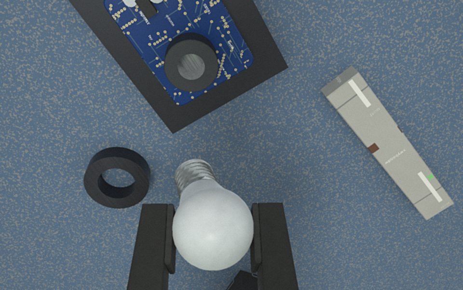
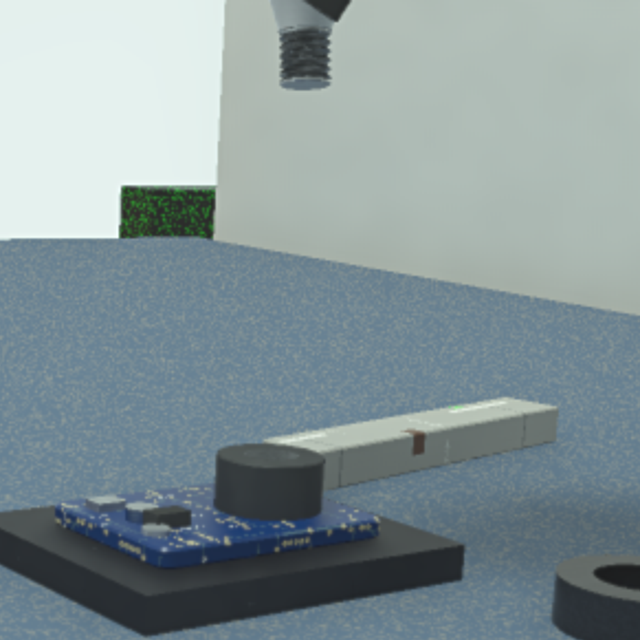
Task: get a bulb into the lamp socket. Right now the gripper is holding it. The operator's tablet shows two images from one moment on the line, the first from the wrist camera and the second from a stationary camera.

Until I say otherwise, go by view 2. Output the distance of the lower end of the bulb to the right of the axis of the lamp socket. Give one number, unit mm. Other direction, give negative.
3.0

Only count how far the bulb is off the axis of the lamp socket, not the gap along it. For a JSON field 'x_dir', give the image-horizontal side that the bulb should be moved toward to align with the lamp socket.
left

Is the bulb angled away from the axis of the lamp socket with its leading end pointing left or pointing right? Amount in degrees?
Right, 4 degrees

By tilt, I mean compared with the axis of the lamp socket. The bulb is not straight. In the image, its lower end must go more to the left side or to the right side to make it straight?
left

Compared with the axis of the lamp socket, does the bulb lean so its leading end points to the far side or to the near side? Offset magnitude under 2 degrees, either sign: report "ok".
Near side

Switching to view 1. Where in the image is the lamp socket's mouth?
(191, 67)

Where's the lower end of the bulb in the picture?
(193, 174)

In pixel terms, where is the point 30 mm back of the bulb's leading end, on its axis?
(218, 242)

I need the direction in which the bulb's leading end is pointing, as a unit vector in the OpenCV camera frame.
[-0.28, -0.46, 0.84]

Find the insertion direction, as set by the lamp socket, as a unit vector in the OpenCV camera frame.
[-0.09, -0.51, 0.86]

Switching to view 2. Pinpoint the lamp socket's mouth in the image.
(270, 454)

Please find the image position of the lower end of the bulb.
(305, 85)

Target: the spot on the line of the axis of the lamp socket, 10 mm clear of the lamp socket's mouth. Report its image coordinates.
(273, 413)

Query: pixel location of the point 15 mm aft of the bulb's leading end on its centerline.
(305, 17)

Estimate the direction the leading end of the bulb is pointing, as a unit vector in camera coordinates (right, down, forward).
[0.01, 1.00, 0.07]

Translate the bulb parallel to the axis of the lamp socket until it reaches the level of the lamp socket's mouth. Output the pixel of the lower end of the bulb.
(283, 454)

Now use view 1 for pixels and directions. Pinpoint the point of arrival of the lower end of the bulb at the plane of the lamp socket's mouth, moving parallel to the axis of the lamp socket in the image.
(191, 73)
